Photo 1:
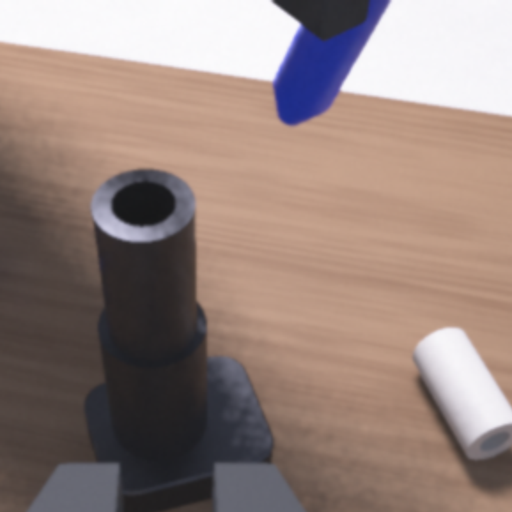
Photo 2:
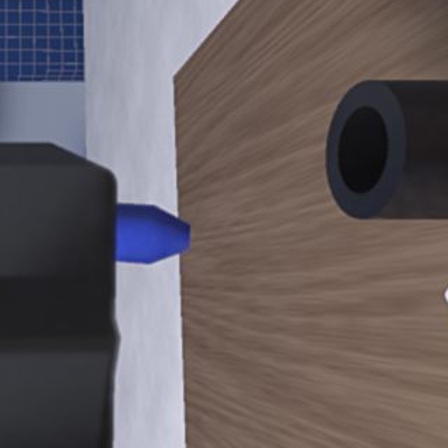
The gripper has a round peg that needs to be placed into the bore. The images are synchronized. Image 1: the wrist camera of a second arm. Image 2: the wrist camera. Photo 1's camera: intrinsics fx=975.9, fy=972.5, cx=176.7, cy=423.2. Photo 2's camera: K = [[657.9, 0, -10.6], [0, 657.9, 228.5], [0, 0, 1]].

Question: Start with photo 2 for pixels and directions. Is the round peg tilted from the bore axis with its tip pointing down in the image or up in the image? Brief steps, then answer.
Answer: Tip at [189, 237]
10 mm back along its center line: [129, 233]
If it were straight, that would be at [130, 237]
The difference has a component of 3.2 px up in the image
At about 5.85 px/mm, that's 3.2 / 5.85 = 0.5 mm
Its rear end leans asin(0.5 / 10) = 3° that way, so its tip points down in the image
Final answer: Down
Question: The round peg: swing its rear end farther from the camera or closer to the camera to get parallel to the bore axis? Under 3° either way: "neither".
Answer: Closer
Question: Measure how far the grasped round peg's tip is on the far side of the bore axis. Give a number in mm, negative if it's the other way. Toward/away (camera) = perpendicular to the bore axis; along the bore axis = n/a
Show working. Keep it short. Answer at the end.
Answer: Photo 2: tip at [189, 237], bore at [361, 150]
Photo 1: tip at [289, 115], bore at [143, 203]
Let g be the gap along the axis, d the offset away from photo 2's camera, and s the offset downward in photo 2
s ≈ 13.1 mm
In photo 2 it looks 24.3 mm out along the axis: 0.87 g + 0.5 d - 0.04 s = 24.3
In photo 1 it looks 25.2 mm across the axis (right is positive): 0.88 d + 0.48 s = 25.2
Solving: g = 16.2 mm, d = 21.5 mm
Final answer: 21.5
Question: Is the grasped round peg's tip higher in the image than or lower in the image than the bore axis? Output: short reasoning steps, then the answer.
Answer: Tip at [189, 237], bore at [361, 150]
Gap along the axis ≈ 16.2 mm
Pushed straight in, it lands at [285, 237]
Its miss has a component of 86.1 px down in the image
Scale that way ≈ 6.59 px/mm
Offset = 86.1 / 6.59 = 13.1 mm
Final answer: Lower
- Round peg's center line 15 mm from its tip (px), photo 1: [324, 50]
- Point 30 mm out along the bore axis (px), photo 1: [132, 57]
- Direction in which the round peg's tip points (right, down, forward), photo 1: [-0.25, 0.38, 0.89]
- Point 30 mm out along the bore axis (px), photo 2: [139, 149]
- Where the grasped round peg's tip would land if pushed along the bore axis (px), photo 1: [283, 189]
